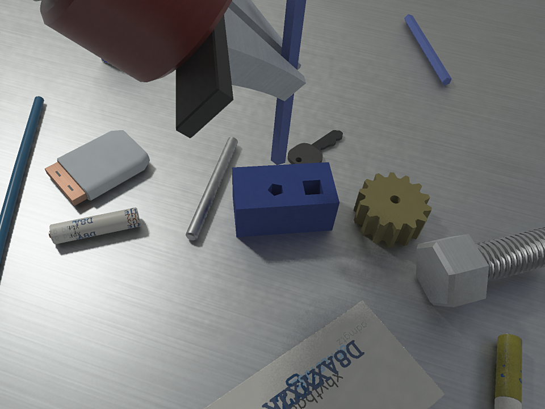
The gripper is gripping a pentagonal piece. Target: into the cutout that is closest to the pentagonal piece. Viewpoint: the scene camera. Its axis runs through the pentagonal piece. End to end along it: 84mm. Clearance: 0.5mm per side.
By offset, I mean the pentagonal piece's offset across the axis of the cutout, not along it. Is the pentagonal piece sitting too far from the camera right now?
No
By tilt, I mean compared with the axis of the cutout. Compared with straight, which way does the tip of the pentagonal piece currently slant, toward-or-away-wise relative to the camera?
Toward the camera
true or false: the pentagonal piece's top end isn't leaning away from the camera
false
